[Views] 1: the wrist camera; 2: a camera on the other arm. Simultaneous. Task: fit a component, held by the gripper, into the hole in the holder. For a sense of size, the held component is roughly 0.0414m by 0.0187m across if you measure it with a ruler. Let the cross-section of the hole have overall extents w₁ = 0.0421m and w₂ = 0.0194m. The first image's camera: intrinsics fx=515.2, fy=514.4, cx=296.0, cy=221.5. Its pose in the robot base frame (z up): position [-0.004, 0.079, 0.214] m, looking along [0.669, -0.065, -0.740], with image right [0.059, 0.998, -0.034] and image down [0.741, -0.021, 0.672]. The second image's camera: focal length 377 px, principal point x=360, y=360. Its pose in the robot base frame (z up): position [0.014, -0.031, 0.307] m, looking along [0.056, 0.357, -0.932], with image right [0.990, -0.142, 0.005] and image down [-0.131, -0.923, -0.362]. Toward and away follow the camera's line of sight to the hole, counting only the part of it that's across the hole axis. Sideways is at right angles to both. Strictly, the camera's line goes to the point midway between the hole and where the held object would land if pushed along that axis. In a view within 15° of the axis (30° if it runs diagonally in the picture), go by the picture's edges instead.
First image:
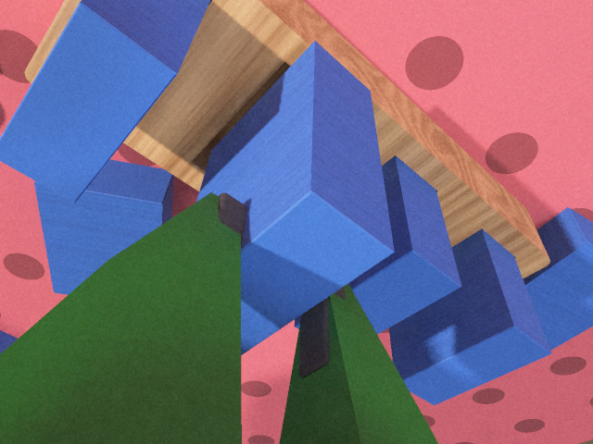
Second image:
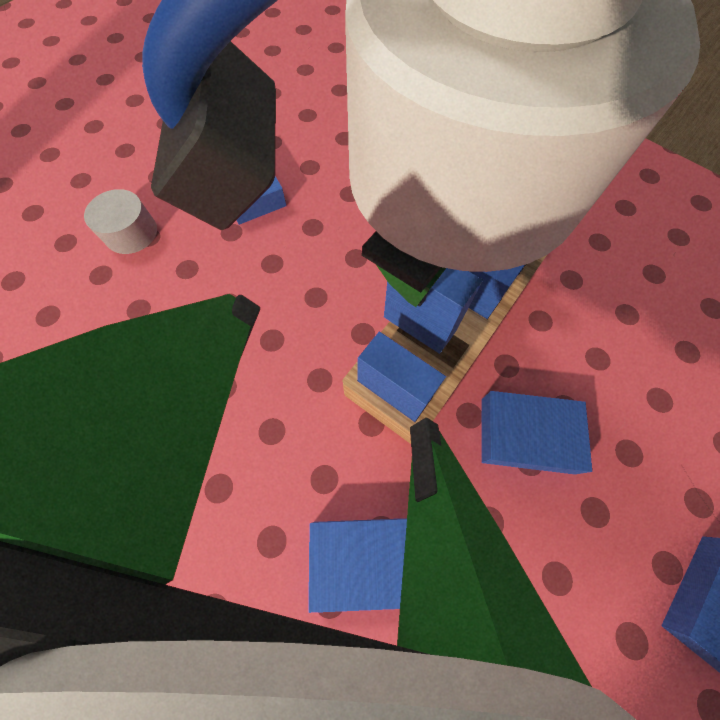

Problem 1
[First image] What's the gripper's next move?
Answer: Move the component 6.2 mm to the left and 9.1 mm away from the viewer. Then guide it straight in.
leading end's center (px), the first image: x=287, y=121
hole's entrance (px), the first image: x=262, y=136
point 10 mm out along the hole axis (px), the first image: x=258, y=157
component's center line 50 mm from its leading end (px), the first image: x=273, y=256
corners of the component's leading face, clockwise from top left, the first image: x=315, y=39, x=370, y=90, x=264, y=186, x=211, y=149
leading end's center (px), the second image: x=419, y=324
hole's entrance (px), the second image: x=432, y=337
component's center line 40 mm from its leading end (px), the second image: x=429, y=290
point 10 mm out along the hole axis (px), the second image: x=435, y=330
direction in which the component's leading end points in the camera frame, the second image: [0.01, 0.36, 0.93]
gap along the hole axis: 5.3 mm
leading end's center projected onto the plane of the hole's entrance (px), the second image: x=418, y=328
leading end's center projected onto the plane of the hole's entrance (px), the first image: x=288, y=110
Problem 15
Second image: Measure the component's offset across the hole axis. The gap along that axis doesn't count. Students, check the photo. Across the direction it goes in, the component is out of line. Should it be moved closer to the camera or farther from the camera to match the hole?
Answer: Closer
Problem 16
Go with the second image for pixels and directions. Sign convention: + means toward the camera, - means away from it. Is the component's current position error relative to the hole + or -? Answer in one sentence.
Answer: The error is -.
